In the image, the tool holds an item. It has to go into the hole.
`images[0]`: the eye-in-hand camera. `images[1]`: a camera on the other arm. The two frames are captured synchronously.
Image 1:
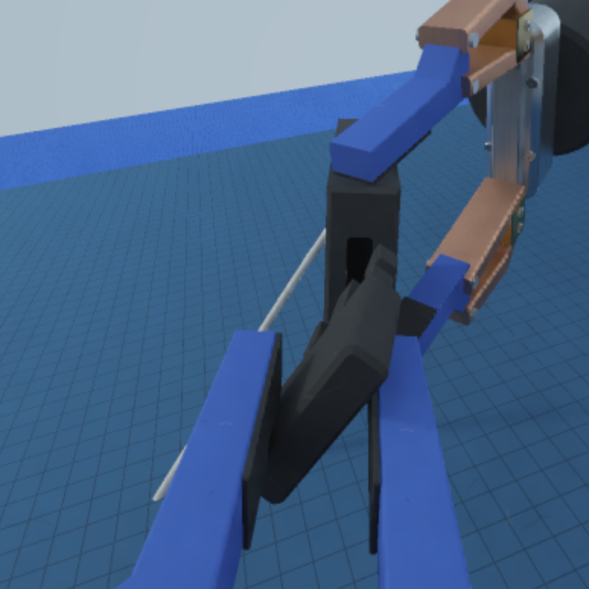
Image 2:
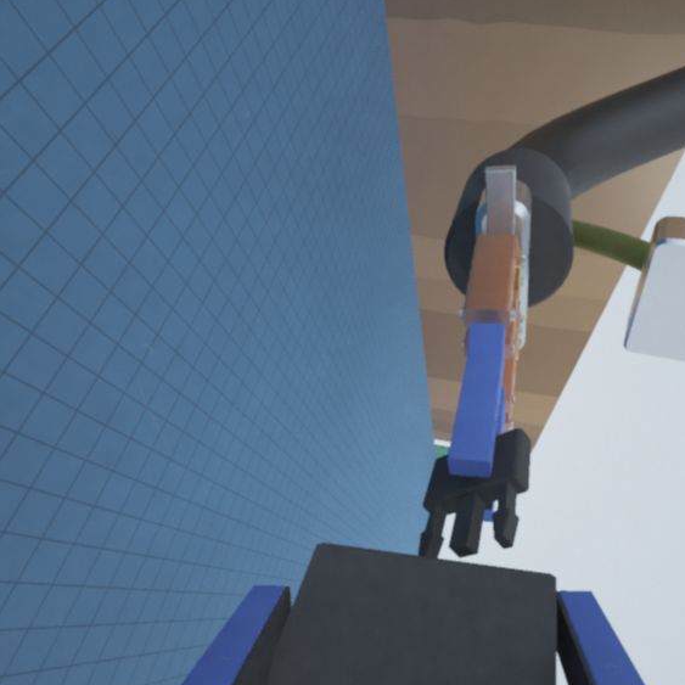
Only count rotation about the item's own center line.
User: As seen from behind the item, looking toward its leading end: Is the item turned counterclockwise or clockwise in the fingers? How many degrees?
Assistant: clockwise, 31°
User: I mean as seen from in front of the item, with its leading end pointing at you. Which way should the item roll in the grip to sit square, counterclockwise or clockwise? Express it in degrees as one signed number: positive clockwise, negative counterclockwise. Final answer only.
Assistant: 31
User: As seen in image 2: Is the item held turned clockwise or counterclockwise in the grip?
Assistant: counterclockwise
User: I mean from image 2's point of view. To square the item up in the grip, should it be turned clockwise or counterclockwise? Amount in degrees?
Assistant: clockwise, 31°
